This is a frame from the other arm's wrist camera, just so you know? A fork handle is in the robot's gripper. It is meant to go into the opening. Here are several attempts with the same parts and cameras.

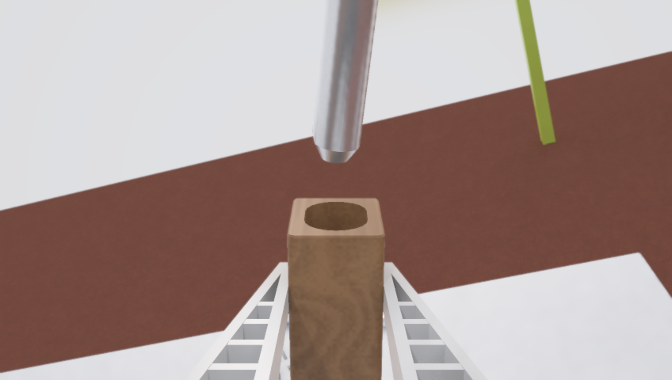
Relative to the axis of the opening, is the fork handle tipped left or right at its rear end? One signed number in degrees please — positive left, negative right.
-6
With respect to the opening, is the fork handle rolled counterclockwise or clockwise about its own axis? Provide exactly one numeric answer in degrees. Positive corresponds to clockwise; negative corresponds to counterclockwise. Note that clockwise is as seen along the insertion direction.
-6
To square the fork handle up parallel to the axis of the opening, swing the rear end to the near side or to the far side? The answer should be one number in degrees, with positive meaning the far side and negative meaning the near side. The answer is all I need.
9
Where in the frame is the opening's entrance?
[336, 215]
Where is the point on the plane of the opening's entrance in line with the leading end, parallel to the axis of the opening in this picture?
[333, 226]
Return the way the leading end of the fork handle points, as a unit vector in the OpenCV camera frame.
[-0.10, 0.90, 0.43]

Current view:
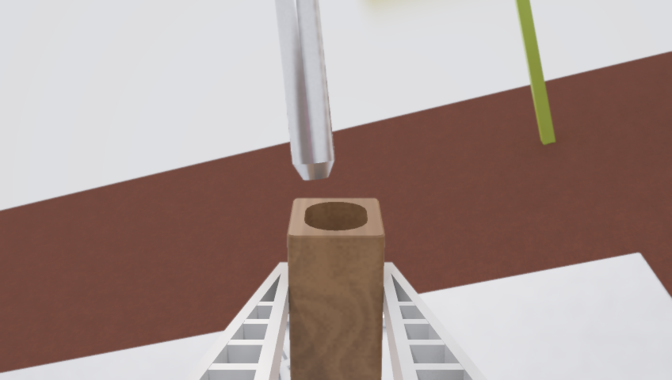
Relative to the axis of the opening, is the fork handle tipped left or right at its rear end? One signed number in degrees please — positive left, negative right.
6
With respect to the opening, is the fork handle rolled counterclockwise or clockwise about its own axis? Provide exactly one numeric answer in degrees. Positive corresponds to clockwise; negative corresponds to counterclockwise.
-1
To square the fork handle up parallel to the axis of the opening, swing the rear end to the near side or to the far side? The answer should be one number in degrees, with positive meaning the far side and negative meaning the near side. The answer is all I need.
-10
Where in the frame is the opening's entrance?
[336, 215]
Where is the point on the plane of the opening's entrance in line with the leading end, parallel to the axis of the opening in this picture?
[316, 213]
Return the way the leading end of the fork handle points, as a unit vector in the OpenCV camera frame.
[0.10, 0.99, 0.13]

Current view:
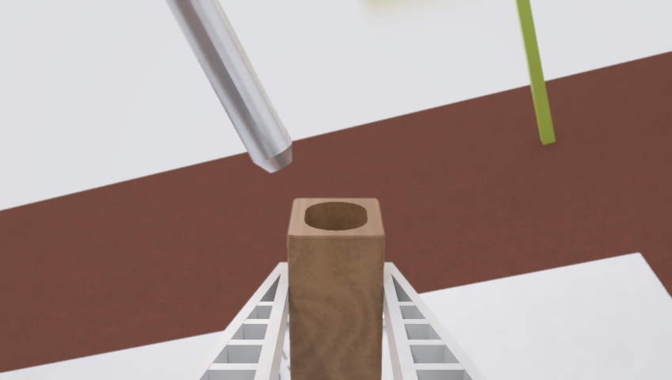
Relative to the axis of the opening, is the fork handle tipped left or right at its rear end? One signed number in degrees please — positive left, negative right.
26
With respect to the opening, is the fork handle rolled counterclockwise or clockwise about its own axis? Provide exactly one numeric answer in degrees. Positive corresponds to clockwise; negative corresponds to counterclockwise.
-8
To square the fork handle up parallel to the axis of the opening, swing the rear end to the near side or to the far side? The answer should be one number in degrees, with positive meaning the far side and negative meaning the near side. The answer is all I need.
1
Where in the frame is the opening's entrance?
[336, 215]
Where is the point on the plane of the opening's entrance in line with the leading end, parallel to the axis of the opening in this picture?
[281, 216]
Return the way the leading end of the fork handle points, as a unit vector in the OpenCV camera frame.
[0.44, 0.85, 0.30]

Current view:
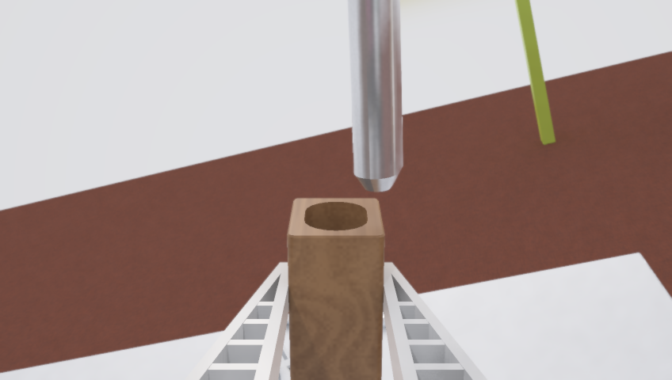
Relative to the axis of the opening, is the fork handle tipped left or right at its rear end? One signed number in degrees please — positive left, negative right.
3
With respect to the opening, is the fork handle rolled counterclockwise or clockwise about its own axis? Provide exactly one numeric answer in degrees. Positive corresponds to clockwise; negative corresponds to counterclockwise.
18
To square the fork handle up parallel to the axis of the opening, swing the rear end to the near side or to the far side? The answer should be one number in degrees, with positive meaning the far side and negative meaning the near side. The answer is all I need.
1
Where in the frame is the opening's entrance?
[336, 215]
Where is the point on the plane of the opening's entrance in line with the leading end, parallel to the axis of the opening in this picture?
[378, 215]
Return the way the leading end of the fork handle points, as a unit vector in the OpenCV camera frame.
[0.05, 0.95, 0.31]

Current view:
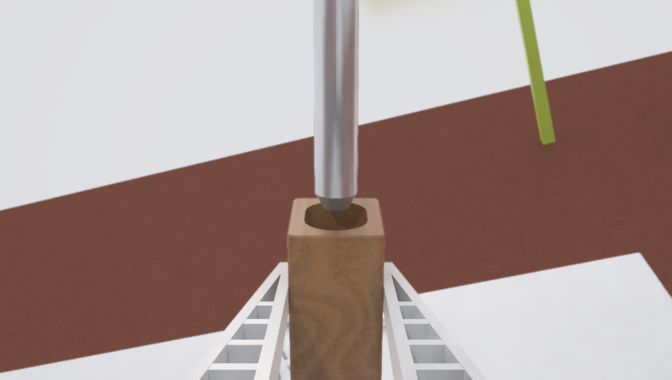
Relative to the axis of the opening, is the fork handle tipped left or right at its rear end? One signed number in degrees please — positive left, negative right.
0
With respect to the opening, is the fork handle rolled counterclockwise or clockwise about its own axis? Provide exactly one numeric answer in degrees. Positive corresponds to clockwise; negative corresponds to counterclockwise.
0
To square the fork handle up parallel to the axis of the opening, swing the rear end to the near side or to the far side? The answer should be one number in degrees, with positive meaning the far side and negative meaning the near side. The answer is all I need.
0
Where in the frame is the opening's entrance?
[336, 215]
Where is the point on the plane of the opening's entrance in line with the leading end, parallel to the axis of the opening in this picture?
[336, 215]
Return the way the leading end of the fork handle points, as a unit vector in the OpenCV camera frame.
[0.00, 0.96, 0.29]
